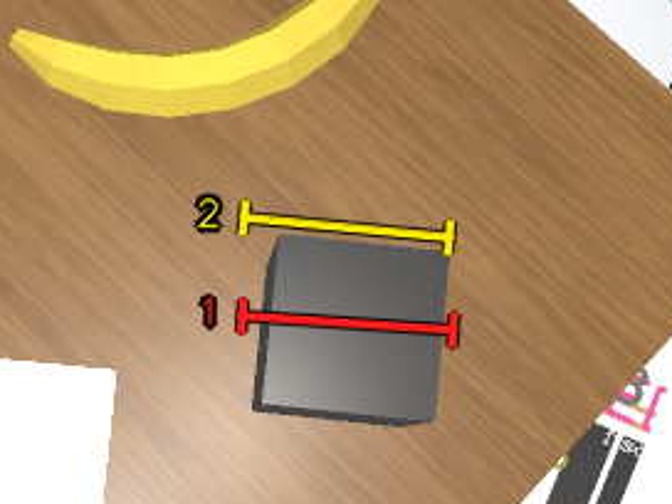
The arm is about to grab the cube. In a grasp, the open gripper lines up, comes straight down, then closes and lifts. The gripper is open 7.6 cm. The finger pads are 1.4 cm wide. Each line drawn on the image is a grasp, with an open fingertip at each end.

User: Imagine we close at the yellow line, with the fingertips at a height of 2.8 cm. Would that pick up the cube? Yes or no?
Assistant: Yes
